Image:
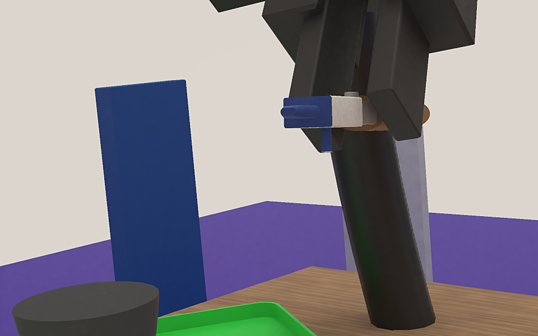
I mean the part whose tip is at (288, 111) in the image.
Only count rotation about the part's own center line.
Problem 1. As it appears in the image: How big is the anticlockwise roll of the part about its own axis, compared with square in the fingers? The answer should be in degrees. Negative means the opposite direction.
-7
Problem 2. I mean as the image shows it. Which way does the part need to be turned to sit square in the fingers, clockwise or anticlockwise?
Anticlockwise
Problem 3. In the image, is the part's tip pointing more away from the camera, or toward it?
Toward
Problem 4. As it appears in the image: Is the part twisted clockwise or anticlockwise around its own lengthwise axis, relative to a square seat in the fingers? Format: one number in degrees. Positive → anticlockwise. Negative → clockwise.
-7
